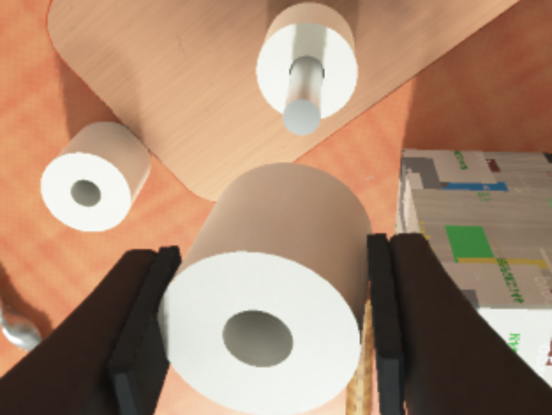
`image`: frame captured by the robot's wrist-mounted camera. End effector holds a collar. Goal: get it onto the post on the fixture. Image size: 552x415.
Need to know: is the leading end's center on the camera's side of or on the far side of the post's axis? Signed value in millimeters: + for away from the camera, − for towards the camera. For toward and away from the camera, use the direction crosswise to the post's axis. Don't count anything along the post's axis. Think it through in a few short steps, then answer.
Leading end at [291, 235], post at [301, 117]
Gap along the axis ≈ 33.2 mm
Pushed straight on, it lands at [303, 132]
Its miss has a component of 14.9 px away from the camera
Scale that way ≈ 5.72 px/mm
Offset = 14.9 / 5.72 = 2.6 mm
=> 2.6

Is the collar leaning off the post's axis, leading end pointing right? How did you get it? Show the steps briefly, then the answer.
Leading end at [291, 235]
10 mm back along its center line: [276, 283]
If it were straight, that would be at [286, 283]
The difference has a component of 10.5 px left
At about 9.33 px/mm, that's 10.5 / 9.33 = 1.1 mm
Its tail end leans asin(1.1 / 10) = 6° that way, so its leading end points right
=> yes

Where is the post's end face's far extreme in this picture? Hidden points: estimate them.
[299, 135]

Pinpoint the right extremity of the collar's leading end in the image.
[372, 249]

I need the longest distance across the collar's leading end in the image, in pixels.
163

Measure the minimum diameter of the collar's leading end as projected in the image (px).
137

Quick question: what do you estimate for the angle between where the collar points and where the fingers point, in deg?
7

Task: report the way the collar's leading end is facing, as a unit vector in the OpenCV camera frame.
[0.11, -0.46, 0.88]

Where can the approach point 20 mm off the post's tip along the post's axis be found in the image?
[295, 169]

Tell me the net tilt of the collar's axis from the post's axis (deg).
7
